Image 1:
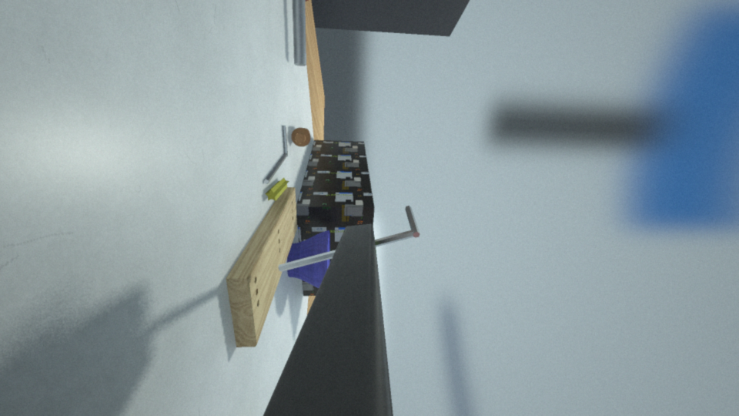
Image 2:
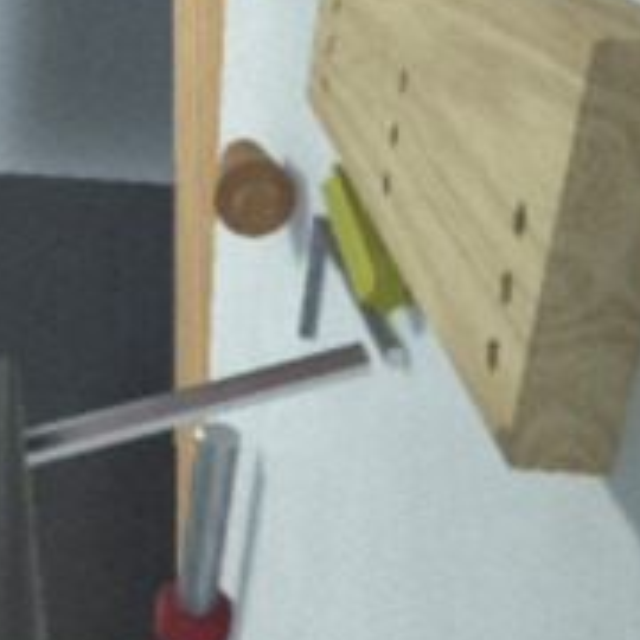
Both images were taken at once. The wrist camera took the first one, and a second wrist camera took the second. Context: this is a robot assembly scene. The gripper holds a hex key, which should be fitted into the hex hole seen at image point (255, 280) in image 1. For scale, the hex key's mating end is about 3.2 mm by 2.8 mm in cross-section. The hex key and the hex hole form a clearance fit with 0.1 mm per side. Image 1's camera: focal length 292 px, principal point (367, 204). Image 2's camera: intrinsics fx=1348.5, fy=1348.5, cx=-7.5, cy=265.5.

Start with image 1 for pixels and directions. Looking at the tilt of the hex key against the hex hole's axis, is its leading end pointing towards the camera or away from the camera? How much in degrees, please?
away, 15°
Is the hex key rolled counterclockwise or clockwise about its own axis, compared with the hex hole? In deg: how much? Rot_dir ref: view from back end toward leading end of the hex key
Can't tell exactly from this view: somewhere between 12° clockwise and 20° counterclockwise. A closer look or another angle would help.
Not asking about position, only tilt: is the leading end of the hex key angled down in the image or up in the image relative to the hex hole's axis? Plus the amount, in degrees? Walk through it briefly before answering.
Leading end at (279, 268)
50 mm back along its center line: (385, 240)
If it were straight, that would be at (388, 268)
The difference has a component of 25.7 px up in the image
At about 2.25 px/mm, that's 25.7 / 2.25 = 11.4 mm
Its back end leans asin(11.4 / 50) = 13° that way, so its leading end points down in the image
So: down, 13°
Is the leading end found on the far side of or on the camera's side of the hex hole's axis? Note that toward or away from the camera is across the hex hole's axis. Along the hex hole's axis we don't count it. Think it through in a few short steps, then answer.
Image 1: leading end at (279, 268), hex hole at (255, 280)
Image 2: leading end at (367, 357), hex hole at (492, 354)
Let g be the gap along the axis, d the offset away from image 1's camera, and s the offset downward in image 1
s ≈ -5.0 mm
In image 1 it looks 9.8 mm out along the axis: 0.96 g + 0.27 d = 9.8
In image 2 it looks 1.0 mm across the axis (down is positive): -0.86 d - 0.52 s = 1.0
Solving: g = 9.7 mm, d = 1.9 mm
So: far side
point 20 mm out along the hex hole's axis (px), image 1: (301, 279)
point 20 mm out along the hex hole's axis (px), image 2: (264, 338)
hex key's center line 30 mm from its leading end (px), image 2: (54, 440)
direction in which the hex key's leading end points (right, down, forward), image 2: [0.96, -0.27, -0.10]
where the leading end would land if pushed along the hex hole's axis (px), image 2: (473, 364)
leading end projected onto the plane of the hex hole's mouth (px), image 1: (257, 268)
